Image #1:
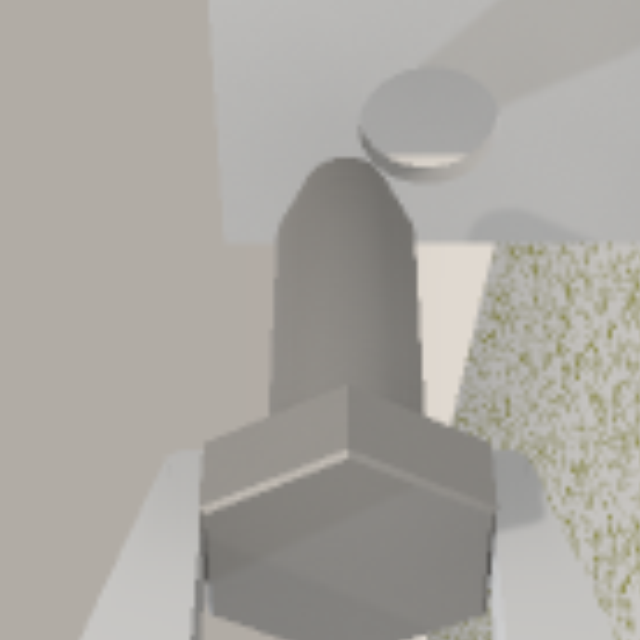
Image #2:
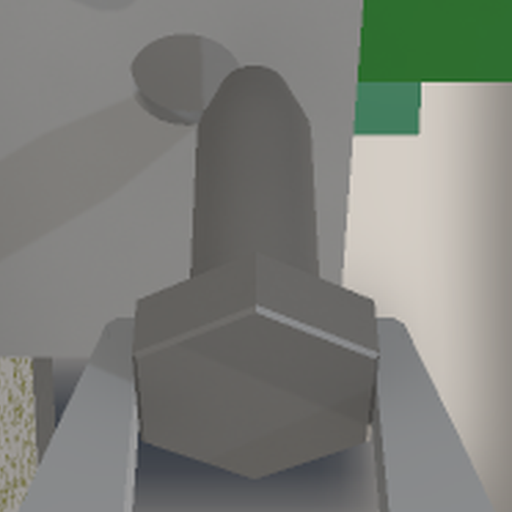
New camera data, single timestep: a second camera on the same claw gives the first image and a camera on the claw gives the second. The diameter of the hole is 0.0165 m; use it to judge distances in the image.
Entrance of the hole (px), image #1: (429, 127)
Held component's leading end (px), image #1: (345, 191)
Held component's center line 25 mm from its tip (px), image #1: (346, 341)
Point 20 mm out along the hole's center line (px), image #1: (437, 236)
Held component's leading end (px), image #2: (253, 93)
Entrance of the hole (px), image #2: (186, 81)
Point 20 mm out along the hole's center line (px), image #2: (180, 171)
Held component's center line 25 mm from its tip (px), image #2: (254, 216)
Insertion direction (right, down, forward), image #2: [0.00, -0.70, 0.72]
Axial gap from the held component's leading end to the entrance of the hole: 0.008 m
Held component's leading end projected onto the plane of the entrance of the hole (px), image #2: (253, 61)
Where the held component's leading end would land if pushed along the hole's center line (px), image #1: (345, 151)

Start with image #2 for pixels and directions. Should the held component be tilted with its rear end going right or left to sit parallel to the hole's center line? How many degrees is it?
0°

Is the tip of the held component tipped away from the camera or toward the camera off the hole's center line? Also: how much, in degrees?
0°

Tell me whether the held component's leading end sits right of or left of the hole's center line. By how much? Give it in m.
0.010 m right

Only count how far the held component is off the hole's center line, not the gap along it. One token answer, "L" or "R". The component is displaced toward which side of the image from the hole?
R

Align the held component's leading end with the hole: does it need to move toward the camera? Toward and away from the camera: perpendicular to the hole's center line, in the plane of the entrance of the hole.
No
